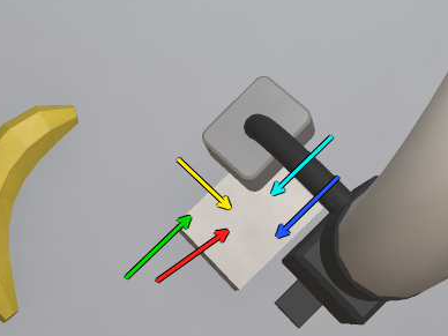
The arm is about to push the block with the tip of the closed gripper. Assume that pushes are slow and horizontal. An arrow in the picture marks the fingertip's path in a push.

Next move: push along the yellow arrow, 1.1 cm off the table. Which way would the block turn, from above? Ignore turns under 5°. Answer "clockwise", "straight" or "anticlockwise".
straight
